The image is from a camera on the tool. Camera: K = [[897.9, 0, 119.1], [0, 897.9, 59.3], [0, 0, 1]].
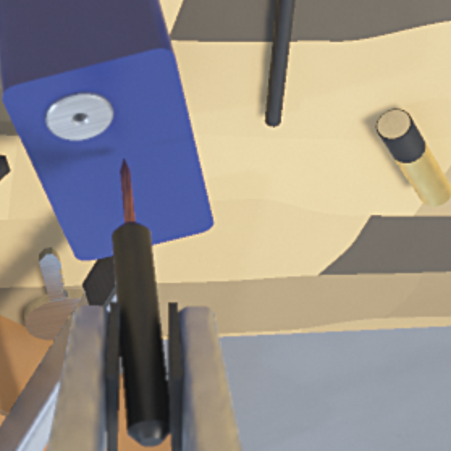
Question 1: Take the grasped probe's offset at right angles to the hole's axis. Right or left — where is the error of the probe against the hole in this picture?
Right
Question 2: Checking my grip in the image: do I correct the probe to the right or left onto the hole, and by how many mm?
Left, 7.4 mm
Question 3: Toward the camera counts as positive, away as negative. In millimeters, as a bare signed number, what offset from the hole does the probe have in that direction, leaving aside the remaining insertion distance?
-13.3
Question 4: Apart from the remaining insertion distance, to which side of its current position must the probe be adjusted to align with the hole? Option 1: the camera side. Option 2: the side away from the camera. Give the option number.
1
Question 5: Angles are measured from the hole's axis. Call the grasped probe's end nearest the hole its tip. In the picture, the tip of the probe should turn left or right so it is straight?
left
